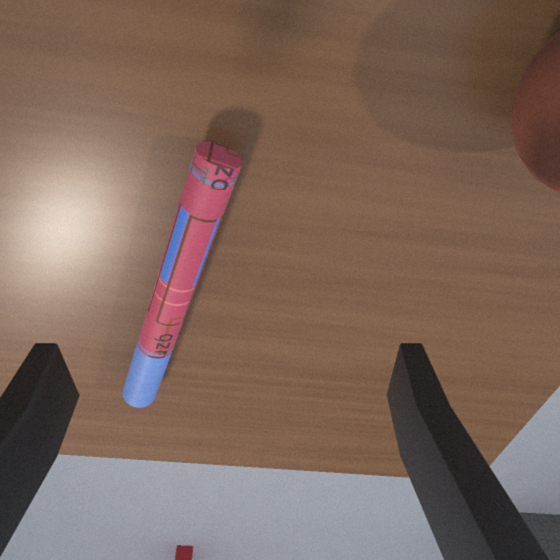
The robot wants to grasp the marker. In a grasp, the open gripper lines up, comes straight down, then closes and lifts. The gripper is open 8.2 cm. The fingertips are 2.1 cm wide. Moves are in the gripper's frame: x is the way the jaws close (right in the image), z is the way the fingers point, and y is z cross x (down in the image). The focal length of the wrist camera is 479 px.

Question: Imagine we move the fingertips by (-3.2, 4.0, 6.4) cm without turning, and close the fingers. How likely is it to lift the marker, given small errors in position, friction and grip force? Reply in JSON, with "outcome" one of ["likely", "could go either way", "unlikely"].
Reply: {"outcome": "unlikely"}
